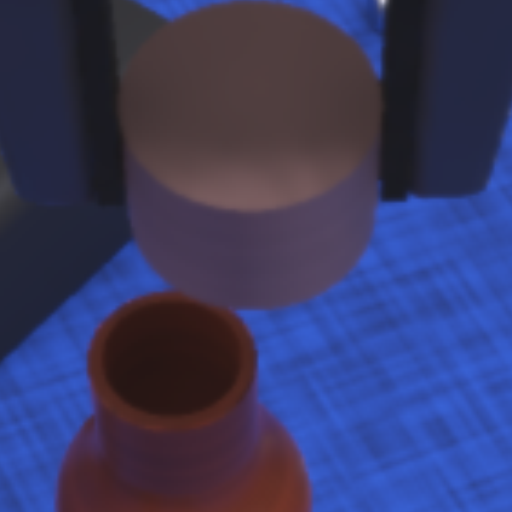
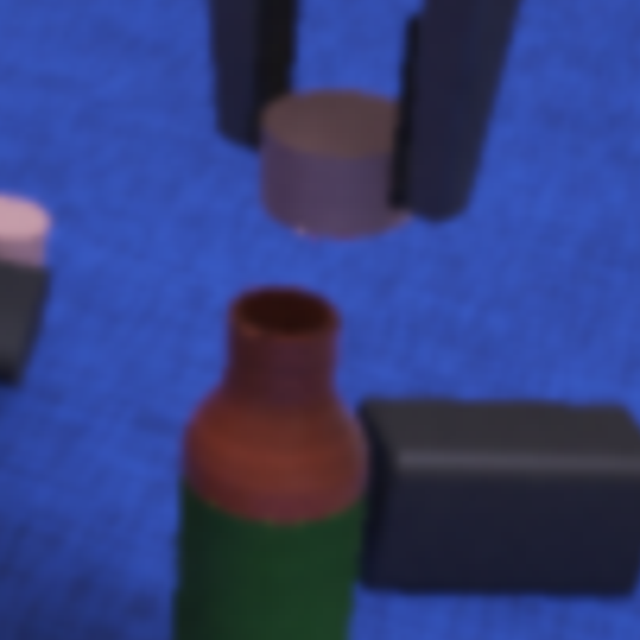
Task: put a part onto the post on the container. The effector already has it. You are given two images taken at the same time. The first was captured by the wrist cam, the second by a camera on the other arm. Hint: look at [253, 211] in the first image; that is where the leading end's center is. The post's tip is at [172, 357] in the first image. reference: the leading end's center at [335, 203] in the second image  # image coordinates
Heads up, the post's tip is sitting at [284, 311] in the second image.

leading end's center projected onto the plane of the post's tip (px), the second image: [324, 333]
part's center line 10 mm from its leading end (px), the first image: [250, 113]
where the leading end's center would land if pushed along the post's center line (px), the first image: [256, 364]

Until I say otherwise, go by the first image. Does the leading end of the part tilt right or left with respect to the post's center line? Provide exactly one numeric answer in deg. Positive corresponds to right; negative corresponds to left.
0
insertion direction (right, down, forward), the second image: [0.03, 0.90, 0.44]

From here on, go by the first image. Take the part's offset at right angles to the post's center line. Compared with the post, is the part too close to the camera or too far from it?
Too close

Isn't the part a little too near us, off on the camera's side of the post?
Yes
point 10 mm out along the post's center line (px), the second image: [289, 241]
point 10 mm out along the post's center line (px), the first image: [165, 276]
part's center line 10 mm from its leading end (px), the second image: [340, 129]

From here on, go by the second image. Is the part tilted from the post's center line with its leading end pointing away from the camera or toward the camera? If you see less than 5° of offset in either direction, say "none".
none

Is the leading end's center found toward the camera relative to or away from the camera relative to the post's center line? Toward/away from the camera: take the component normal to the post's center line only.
toward

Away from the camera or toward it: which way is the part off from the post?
toward
